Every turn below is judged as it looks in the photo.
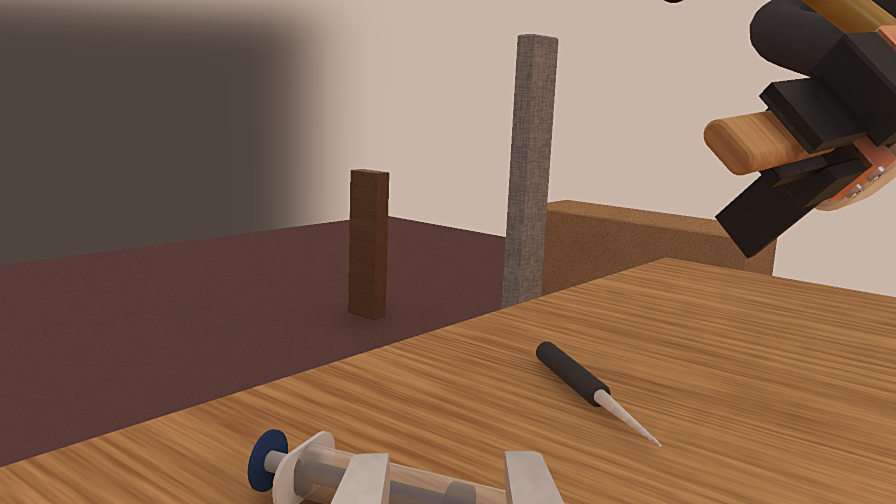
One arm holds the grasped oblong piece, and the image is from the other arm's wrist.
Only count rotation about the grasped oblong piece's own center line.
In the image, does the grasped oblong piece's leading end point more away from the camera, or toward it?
toward

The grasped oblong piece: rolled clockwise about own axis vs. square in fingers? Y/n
no

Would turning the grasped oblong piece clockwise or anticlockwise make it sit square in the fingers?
clockwise
